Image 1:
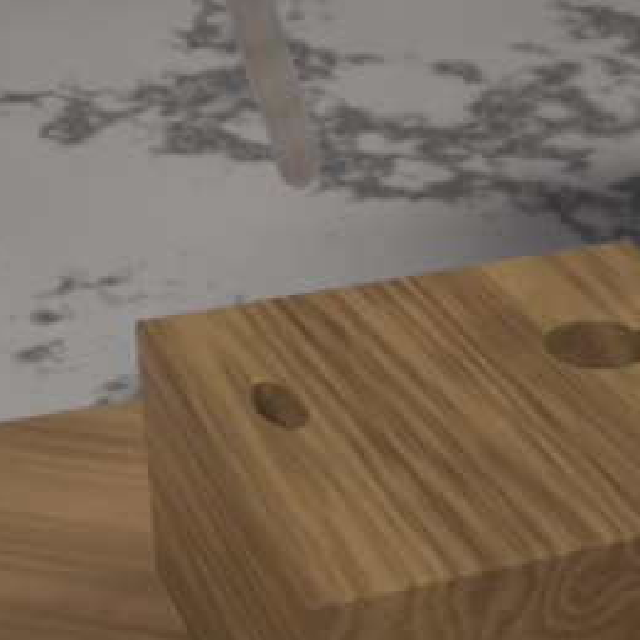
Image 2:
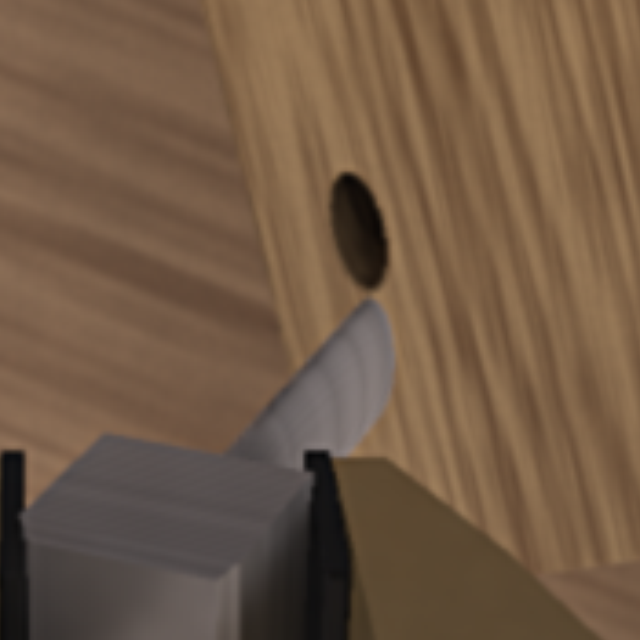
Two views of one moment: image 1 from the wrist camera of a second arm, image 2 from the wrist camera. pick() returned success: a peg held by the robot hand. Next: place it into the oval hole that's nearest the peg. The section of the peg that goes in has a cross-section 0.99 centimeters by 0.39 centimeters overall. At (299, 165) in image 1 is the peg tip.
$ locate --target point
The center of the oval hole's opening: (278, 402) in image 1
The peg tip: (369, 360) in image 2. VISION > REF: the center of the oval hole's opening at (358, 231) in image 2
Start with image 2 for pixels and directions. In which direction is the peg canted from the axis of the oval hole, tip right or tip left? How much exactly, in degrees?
Right, 14 degrees

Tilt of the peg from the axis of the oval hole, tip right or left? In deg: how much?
Right, 14 degrees

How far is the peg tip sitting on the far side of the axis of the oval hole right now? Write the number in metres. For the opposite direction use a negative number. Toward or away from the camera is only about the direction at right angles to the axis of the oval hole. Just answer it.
0.0008

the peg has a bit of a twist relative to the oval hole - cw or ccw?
cw

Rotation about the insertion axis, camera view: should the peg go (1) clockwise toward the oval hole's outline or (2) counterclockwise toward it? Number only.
2

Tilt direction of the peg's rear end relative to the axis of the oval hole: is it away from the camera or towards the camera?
Away

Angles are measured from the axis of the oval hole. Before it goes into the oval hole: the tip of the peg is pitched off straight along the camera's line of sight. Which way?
Toward the lens

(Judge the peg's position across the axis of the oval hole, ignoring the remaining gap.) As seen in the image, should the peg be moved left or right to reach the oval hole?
Left
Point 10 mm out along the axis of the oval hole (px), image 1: (274, 307)
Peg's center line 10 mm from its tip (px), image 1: (267, 57)
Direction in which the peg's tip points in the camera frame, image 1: [0.24, 0.75, 0.62]
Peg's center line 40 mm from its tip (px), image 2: (156, 609)
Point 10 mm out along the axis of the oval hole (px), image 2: (349, 274)
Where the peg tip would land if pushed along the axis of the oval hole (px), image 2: (389, 247)
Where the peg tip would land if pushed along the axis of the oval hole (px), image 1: (305, 407)
